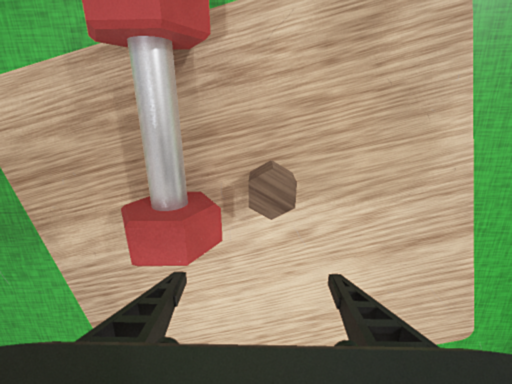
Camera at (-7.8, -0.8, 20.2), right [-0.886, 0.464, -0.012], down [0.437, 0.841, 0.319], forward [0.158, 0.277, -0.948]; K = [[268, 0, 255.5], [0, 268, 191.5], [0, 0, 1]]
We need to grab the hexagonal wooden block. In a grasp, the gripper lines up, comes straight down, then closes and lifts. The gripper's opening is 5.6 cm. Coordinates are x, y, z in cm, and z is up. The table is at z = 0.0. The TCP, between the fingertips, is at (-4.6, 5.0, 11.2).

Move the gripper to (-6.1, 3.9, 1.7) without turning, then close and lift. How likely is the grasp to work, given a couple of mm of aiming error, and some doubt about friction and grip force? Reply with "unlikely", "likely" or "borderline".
borderline
